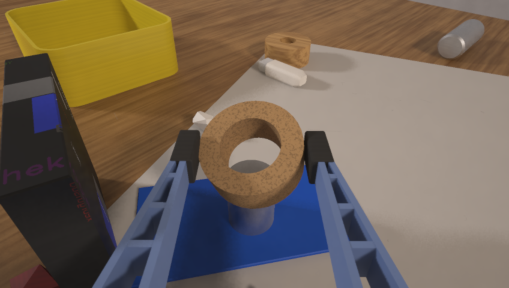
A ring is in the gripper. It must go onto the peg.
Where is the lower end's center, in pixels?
(256, 162)

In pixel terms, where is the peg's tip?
(251, 176)

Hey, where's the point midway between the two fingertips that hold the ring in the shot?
(252, 141)

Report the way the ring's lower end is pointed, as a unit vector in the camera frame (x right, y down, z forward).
[0.15, 0.47, 0.87]

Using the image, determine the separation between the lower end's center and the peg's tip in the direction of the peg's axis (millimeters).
13.7 mm

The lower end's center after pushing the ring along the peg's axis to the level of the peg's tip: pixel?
(255, 182)

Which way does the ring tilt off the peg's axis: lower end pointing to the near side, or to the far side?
far side

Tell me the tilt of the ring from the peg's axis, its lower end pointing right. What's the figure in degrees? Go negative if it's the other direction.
9

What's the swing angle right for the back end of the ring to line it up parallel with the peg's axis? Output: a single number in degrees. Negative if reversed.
9

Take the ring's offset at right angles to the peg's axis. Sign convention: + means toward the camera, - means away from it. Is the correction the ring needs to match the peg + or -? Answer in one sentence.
The correction is -.

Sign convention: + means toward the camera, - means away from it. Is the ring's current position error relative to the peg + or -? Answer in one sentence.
The error is +.

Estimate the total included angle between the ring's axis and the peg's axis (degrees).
25°
